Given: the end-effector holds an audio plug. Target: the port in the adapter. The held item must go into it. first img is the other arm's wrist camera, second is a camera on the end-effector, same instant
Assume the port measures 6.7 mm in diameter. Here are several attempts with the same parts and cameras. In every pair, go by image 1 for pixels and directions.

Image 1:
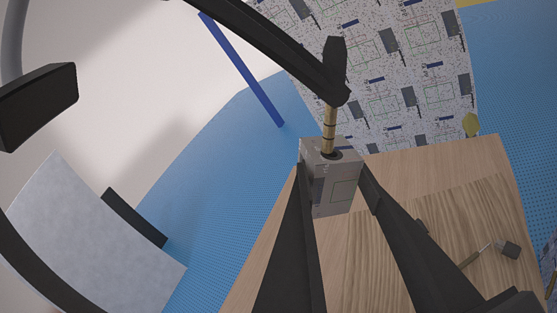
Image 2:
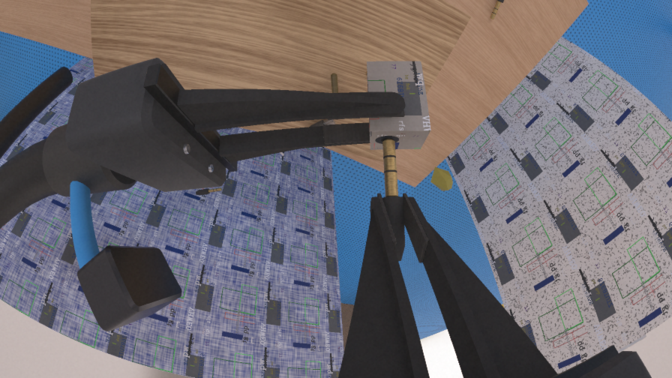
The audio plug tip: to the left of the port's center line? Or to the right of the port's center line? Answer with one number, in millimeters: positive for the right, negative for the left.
-3
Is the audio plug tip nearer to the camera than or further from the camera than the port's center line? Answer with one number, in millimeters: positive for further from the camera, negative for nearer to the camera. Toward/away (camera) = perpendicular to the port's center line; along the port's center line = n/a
-1
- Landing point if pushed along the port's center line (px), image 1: (326, 153)
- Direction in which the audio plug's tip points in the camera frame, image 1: [0.02, 0.83, 0.55]
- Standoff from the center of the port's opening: 1 mm

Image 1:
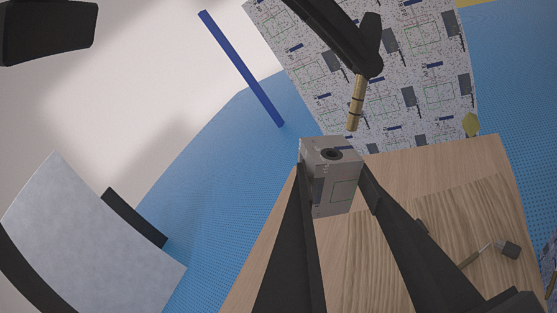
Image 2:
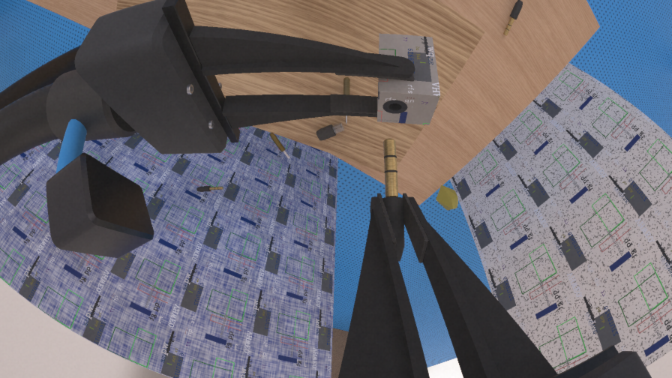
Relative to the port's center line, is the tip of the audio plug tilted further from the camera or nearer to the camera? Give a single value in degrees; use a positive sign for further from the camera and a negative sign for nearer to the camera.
-7
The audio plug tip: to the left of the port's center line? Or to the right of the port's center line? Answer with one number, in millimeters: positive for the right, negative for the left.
8
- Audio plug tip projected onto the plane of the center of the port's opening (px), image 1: (345, 155)
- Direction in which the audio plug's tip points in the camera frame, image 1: [-0.11, 0.88, 0.46]
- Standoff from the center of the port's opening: 15 mm

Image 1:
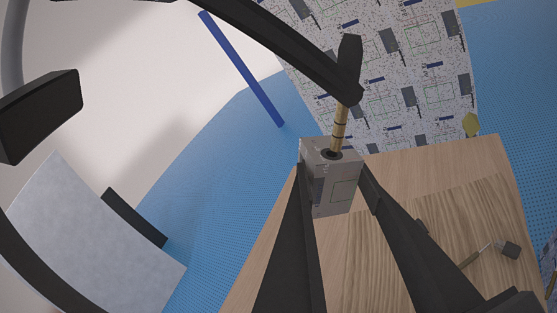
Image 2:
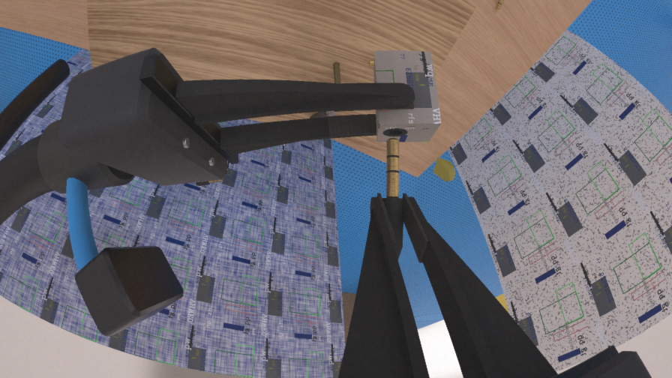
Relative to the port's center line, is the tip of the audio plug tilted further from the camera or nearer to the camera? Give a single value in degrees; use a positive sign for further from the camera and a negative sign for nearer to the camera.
2
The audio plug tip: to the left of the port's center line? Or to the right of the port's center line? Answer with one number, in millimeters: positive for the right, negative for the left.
1
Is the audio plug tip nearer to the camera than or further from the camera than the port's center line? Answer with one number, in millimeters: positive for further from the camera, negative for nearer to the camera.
-1
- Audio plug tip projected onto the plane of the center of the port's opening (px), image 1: (334, 155)
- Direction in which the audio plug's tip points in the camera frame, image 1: [-0.02, 0.81, 0.59]
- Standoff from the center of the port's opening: 3 mm

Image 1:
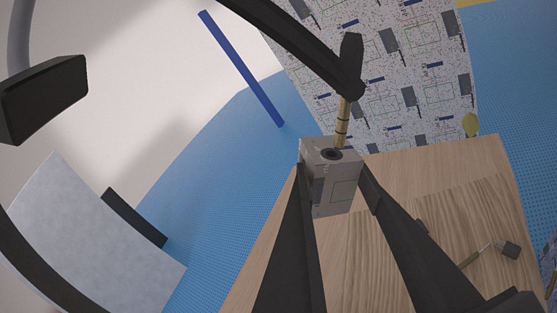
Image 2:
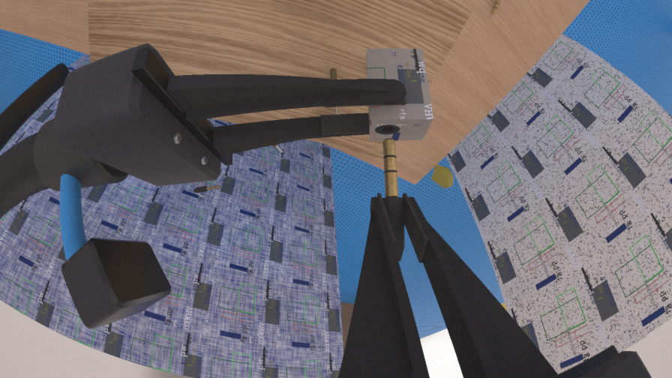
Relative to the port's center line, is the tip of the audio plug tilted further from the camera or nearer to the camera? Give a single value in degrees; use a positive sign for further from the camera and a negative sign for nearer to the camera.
0
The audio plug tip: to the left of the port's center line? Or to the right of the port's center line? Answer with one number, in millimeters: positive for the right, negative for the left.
3
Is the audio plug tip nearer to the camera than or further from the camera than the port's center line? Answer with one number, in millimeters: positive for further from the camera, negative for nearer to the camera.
2
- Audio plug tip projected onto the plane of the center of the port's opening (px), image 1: (337, 152)
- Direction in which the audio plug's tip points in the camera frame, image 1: [-0.02, 0.84, 0.55]
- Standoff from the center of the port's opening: 4 mm

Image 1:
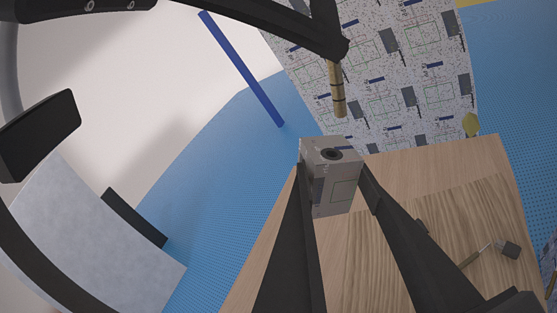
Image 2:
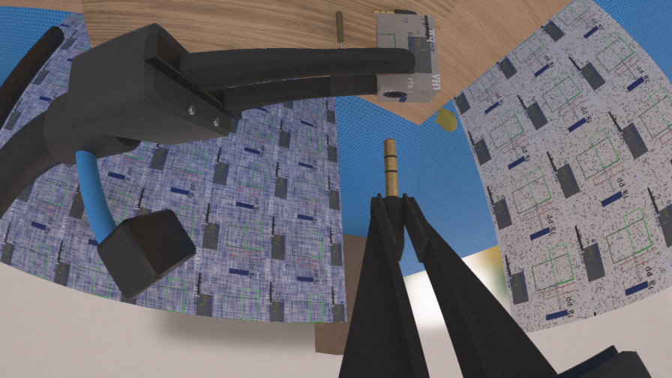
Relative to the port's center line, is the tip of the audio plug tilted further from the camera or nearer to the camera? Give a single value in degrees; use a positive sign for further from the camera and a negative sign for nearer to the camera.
5
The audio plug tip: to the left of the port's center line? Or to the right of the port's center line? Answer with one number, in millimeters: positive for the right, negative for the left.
2
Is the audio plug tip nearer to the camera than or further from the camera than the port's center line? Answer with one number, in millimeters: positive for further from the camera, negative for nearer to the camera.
-3
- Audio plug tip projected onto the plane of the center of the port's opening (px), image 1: (334, 157)
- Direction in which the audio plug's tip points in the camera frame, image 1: [0.23, 0.80, 0.55]
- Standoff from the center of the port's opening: 24 mm
